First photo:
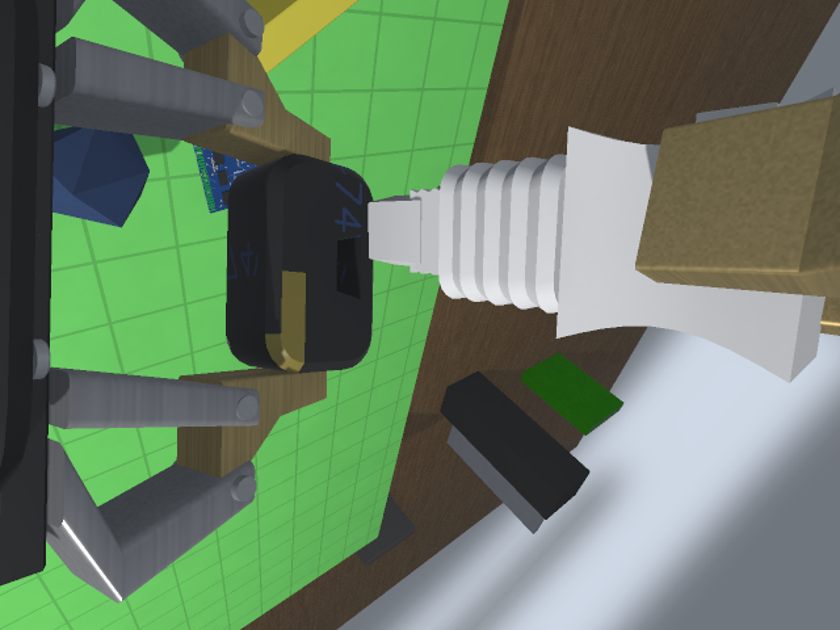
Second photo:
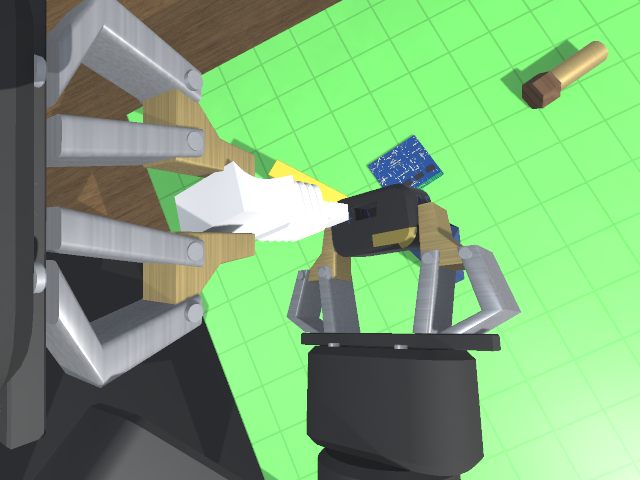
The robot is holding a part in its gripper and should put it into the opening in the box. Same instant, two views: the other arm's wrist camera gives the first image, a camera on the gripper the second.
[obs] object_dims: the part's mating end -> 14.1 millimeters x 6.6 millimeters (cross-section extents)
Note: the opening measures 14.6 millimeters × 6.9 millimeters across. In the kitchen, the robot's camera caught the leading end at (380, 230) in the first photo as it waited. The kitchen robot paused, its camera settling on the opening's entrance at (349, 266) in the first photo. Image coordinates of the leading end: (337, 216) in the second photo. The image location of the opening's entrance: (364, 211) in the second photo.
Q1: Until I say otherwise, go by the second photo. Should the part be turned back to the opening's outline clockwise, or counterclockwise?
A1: clockwise
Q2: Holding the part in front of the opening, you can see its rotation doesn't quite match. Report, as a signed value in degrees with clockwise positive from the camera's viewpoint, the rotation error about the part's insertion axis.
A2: -8 degrees
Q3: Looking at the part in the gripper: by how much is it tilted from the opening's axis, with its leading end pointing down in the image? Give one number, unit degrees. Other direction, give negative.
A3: 0
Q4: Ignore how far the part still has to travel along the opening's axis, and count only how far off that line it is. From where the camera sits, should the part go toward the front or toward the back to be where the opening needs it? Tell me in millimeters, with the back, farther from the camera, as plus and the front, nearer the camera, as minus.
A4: -5.4 mm
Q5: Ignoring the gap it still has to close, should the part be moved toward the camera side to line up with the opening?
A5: Yes
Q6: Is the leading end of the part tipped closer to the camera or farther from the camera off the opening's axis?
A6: farther
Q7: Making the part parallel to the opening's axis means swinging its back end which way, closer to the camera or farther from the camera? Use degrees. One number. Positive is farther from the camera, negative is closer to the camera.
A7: 8
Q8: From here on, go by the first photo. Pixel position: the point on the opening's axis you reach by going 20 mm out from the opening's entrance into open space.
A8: (412, 260)
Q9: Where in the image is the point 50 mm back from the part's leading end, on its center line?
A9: (618, 236)
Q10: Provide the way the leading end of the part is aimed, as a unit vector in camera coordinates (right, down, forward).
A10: [-0.69, -0.14, 0.71]
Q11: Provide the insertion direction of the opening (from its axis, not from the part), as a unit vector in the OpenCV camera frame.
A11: [-0.73, -0.01, 0.68]
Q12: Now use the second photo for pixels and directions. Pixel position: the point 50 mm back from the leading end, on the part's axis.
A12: (258, 208)
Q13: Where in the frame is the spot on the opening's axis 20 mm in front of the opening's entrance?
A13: (337, 207)
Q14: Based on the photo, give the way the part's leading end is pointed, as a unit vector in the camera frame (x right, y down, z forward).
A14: [0.56, 0.00, 0.83]
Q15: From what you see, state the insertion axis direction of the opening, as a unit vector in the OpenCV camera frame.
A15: [0.67, 0.03, 0.74]
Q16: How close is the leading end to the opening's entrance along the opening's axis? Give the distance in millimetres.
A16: 12.9 mm
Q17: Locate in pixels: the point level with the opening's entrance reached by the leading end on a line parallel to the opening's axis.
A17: (354, 218)
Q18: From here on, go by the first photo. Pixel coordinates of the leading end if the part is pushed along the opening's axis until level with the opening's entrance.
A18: (341, 237)
